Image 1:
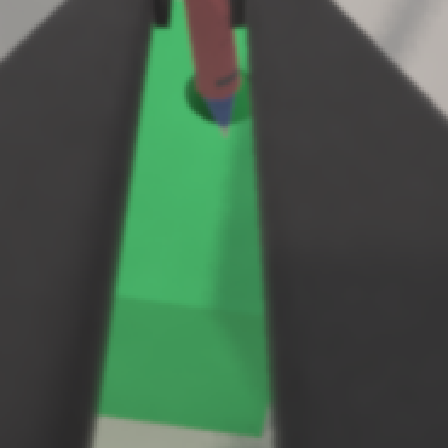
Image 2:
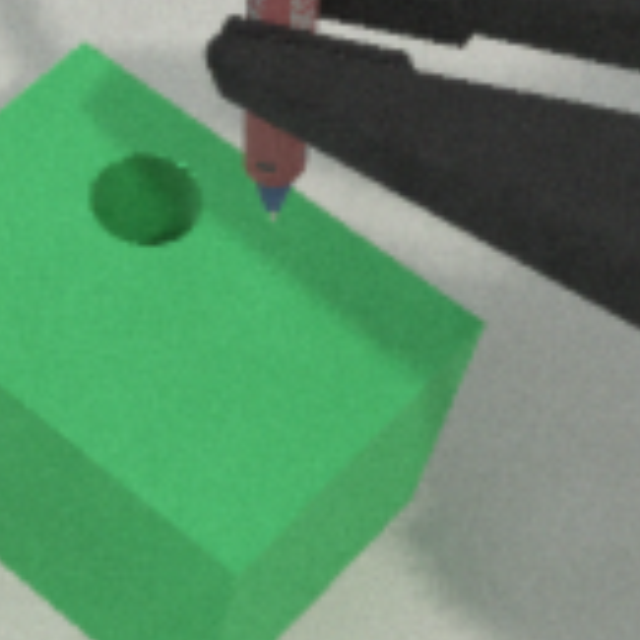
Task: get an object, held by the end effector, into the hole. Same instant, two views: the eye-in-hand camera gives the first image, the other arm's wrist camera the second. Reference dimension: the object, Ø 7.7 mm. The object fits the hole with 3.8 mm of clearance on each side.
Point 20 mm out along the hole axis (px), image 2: [160, 104]
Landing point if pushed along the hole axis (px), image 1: [221, 171]
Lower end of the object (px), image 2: [272, 219]
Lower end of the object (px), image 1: [225, 135]
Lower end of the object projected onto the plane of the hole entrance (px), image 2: [260, 269]

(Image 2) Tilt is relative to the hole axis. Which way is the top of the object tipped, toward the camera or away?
toward
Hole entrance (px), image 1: [222, 92]
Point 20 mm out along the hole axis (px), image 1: [229, 25]
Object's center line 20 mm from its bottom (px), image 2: [276, 134]

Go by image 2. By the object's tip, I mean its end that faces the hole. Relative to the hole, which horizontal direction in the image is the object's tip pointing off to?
Right

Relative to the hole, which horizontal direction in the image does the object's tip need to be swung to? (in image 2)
Left

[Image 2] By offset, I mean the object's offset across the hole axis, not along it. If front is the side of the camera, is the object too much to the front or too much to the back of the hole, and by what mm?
Too much to the front, 8.3 mm.
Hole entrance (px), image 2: [146, 198]
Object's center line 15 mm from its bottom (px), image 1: [217, 79]

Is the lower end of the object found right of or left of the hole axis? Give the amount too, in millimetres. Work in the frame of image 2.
16.7 mm right

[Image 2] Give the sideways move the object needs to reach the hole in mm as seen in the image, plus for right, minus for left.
-16.7 mm

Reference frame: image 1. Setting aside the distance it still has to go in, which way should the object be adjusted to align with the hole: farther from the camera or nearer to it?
Farther

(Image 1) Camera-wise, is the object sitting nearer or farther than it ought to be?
nearer
